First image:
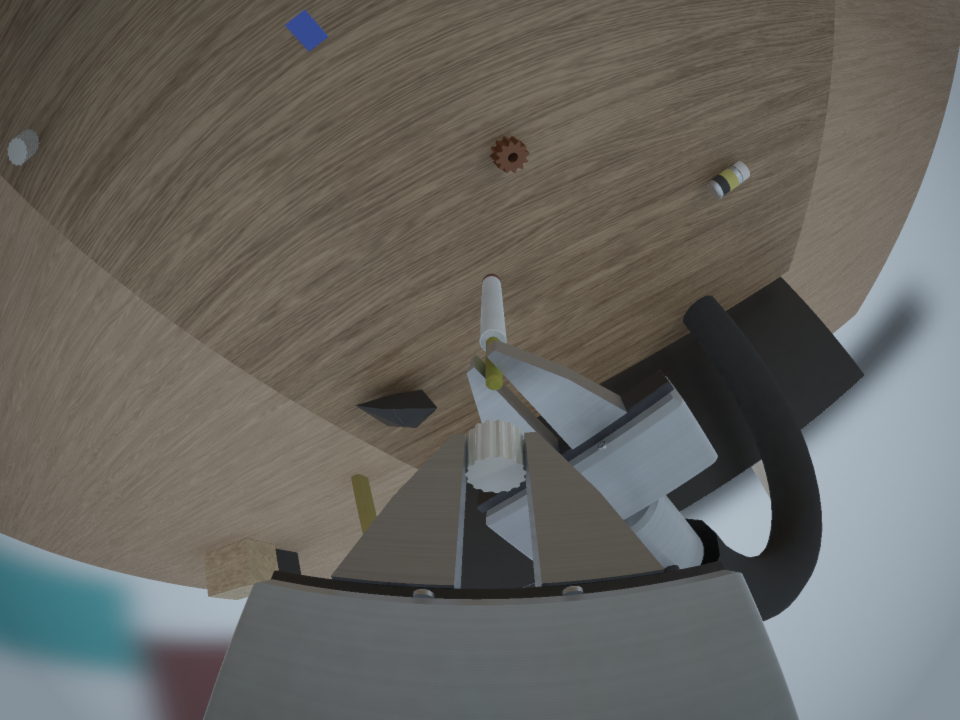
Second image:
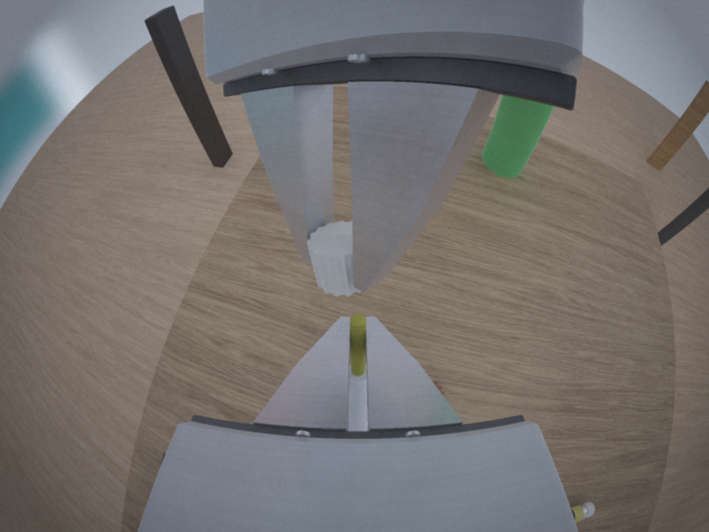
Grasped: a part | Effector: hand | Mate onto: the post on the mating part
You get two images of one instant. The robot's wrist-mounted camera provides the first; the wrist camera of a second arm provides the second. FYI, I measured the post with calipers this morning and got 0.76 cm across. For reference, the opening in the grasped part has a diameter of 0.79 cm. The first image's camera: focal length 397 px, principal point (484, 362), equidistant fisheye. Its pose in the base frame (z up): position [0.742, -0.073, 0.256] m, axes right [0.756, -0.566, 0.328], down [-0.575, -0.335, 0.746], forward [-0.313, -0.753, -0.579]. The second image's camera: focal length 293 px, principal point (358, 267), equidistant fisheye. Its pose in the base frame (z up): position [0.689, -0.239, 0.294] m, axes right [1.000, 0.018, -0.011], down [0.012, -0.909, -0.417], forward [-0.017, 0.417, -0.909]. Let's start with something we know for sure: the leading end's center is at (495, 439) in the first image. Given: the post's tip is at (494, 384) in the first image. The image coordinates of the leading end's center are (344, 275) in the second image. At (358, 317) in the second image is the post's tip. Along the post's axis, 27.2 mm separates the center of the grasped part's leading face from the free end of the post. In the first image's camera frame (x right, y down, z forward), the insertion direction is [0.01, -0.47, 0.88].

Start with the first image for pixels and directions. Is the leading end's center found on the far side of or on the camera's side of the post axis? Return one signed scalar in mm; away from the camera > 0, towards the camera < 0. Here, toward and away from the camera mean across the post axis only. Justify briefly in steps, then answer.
The first image: leading end at (495, 439), post at (494, 384)
The second image: leading end at (344, 275), post at (358, 317)
Let g be the gap along the axis, d the offset away from the first image's camera, and s the offset to the right in the first image
s ≈ -0.2 mm
In the first image it looks 20.6 mm out along the axis: 0.52 g + 0.85 d = 20.6
In the second image it looks 15.5 mm out along the axis: 0.71 g - 0.53 d - 0.45 s = 15.5
Solving: g = 27.3 mm, d = 7.5 mm
Answer: 7.5

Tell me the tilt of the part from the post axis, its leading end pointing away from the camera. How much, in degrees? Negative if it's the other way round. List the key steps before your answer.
Leading end at (495, 439)
10 mm back along its center line: (495, 459)
If it were straight, that would be at (495, 456)
The difference has a component of 3.1 px away from the camera
At about 2.06 px/mm, that's 3.1 / 2.06 = 1.5 mm
Its rear end leans asin(1.5 / 10) = 9° that way, so its leading end points towards the camera
Answer: -9
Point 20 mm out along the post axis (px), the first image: (495, 412)
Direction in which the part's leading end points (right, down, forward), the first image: [0.00, -0.60, 0.80]
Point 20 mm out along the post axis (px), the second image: (358, 281)
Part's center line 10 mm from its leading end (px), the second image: (341, 254)
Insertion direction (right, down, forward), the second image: [0.00, 0.82, 0.57]
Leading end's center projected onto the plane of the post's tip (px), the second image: (346, 326)
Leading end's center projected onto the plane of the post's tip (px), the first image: (494, 399)
